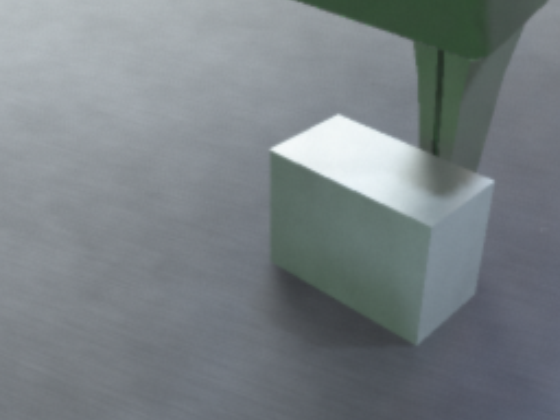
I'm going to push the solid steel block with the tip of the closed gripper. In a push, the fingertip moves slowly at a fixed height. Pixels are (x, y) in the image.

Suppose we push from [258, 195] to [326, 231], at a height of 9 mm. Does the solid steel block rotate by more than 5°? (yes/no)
no
